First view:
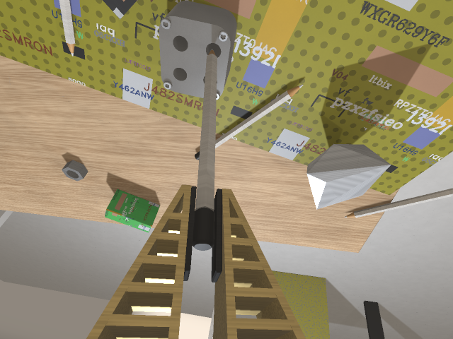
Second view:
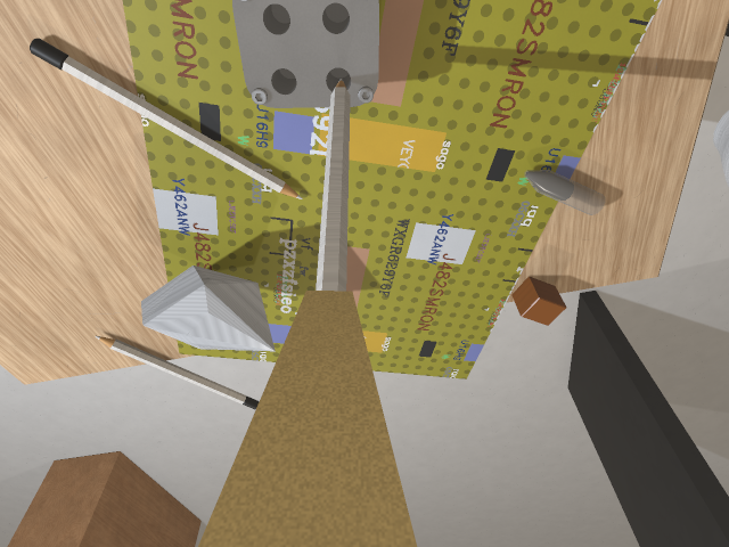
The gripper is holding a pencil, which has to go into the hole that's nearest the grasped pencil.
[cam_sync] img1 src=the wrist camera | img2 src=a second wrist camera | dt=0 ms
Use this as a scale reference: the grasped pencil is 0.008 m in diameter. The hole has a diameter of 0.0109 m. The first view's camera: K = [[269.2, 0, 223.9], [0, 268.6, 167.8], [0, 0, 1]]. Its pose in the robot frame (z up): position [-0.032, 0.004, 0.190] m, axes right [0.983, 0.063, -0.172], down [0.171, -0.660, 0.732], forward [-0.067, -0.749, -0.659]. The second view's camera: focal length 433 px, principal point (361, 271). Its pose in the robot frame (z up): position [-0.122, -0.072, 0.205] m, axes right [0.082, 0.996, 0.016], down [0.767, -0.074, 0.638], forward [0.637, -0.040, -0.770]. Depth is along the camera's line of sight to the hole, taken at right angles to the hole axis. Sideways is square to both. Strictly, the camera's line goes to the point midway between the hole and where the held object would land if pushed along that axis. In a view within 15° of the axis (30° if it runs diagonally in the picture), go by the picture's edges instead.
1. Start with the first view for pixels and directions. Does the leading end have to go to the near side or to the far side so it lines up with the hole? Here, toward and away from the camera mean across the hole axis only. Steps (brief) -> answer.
The first view: leading end at (212, 49), hole at (213, 50)
The second view: leading end at (341, 79), hole at (338, 81)
Let g be the gap along the axis, d the offset away from the first view's camera, and s the offset to the right in the first view
s ≈ -1.2 mm
In the first view it looks -0.5 mm out along the axis: 0.46 g + 0.89 d + 0.01 s = -0.5
In the second view it looks 1.1 mm across the axis (right is positive): -0.98 d - 0.18 s = 1.1
Solving: g = 0.7 mm, d = -0.9 mm
Answer: far side
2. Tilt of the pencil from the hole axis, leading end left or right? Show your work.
Leading end at (212, 49)
50 mm back along its center line: (210, 91)
If it were straight, that would be at (194, 87)
The difference has a component of 15.6 px right
At about 1.77 px/mm, that's 15.6 / 1.77 = 8.8 mm
Its tail end leans asin(8.8 / 50) = 10° that way, so its leading end points left
Answer: left
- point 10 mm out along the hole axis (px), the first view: (210, 57)
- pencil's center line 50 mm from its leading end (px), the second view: (338, 146)
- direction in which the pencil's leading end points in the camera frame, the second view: [-0.01, -0.77, 0.64]
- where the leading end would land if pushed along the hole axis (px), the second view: (341, 79)
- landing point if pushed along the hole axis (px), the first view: (212, 48)
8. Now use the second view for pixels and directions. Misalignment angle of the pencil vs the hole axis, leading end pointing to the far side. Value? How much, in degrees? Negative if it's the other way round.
-10
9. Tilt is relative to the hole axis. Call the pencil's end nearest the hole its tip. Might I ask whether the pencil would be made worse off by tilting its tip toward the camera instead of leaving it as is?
Yes
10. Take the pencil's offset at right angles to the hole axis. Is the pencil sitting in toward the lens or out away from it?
in
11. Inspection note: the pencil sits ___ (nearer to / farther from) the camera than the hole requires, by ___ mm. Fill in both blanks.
Nearer to, 1.0 mm
